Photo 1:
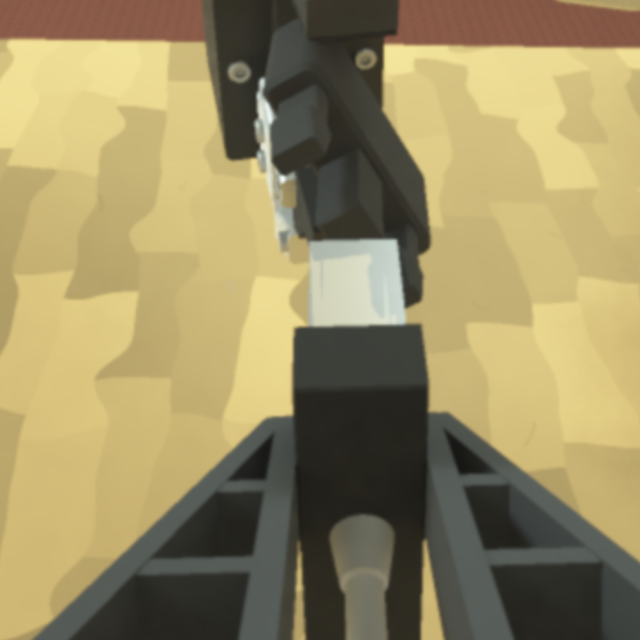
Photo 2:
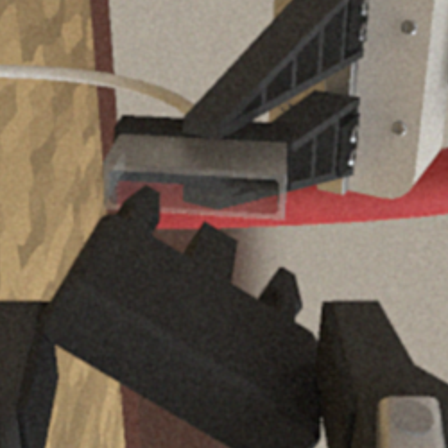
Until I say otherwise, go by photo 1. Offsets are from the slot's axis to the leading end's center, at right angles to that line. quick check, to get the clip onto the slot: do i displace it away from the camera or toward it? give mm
away from the camera, 5.9 mm
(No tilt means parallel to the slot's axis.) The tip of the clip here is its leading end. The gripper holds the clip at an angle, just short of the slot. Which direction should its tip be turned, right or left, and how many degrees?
Right, 2 degrees
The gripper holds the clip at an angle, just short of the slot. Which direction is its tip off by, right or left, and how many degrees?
Left, 2 degrees
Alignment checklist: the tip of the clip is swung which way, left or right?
left
